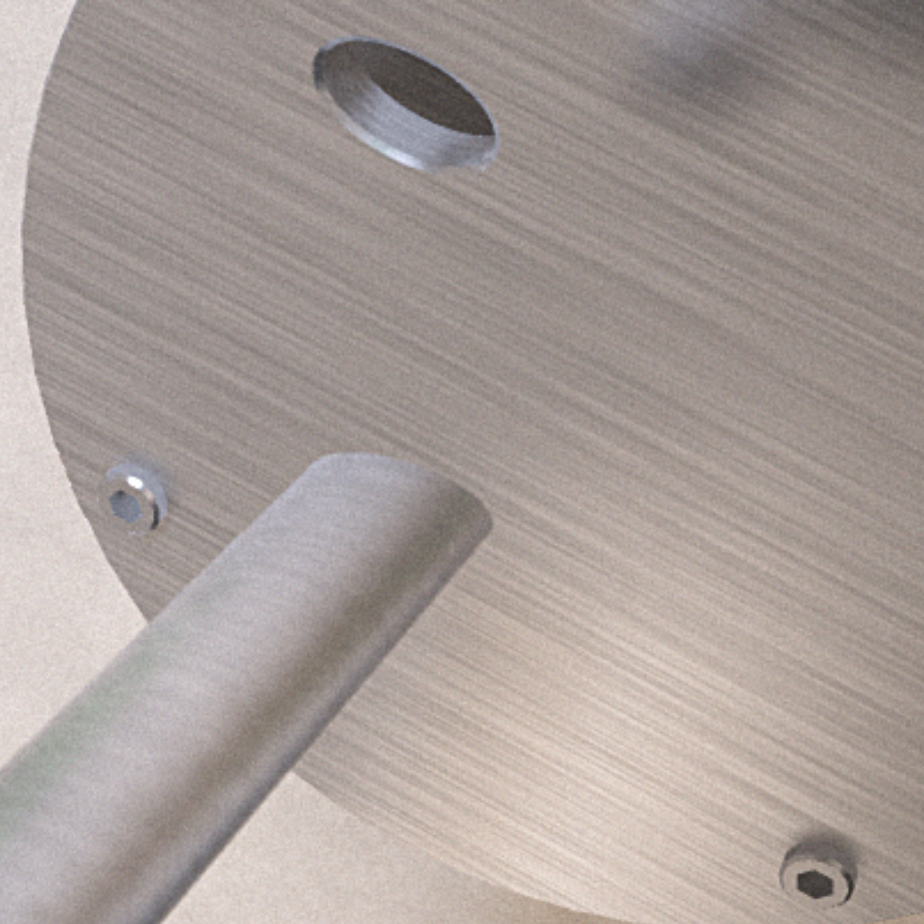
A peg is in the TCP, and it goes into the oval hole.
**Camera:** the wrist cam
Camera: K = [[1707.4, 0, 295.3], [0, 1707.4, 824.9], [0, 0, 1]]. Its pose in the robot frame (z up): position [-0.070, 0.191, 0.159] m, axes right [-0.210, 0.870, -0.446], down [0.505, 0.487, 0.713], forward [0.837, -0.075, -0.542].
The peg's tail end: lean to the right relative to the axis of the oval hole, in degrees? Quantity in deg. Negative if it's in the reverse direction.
-5

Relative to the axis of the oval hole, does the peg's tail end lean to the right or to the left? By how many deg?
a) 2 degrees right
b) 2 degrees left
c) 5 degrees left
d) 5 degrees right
c

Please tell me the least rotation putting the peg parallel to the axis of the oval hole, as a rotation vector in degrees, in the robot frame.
[-5, 0, -1]

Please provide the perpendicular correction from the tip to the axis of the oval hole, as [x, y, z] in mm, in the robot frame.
[-4.2, -16.3, -0.5]

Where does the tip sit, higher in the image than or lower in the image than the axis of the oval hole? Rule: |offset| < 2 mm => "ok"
lower

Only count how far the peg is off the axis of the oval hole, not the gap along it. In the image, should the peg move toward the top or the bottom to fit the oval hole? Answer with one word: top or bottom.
top

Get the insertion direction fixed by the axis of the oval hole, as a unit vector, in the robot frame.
[0.12, 0.00, -0.99]

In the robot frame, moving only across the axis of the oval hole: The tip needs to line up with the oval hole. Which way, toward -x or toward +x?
-x

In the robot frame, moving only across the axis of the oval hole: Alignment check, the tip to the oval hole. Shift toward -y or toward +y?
-y

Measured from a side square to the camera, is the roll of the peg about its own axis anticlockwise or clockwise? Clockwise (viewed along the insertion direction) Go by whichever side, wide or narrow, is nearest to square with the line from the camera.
anticlockwise

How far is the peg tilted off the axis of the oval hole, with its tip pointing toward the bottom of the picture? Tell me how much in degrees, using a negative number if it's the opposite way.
+1

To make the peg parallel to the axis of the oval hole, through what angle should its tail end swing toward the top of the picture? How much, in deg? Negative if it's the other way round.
-1

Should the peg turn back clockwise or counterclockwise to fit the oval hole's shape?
clockwise
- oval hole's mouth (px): (405, 107)
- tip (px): (399, 498)
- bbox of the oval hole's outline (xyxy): [318, 42, 492, 169]
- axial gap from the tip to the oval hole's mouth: 35 mm
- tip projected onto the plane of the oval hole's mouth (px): (575, 254)
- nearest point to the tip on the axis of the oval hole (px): (189, 323)
